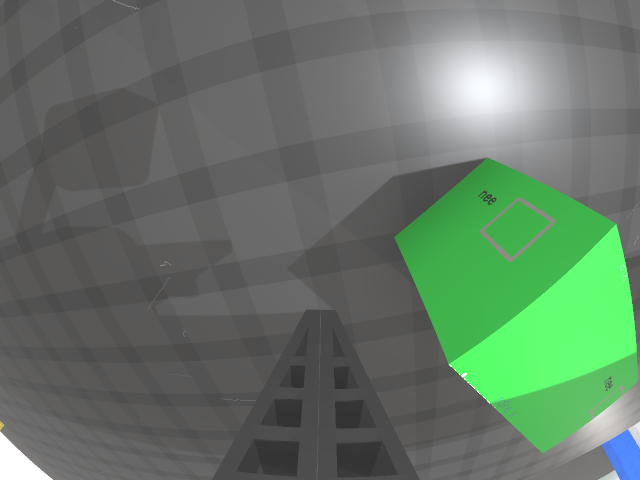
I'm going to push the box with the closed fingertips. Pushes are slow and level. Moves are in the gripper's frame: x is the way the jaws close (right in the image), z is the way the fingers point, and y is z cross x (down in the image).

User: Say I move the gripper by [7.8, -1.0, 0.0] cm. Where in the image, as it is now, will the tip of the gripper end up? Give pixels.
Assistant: [574, 281]

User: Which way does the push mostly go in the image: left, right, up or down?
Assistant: right

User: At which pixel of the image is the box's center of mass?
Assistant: [530, 314]

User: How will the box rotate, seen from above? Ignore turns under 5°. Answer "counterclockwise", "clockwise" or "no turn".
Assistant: clockwise

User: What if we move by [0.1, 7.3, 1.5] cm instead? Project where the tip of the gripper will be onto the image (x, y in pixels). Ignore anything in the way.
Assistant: [319, 422]

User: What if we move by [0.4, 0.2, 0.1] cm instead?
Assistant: [336, 322]
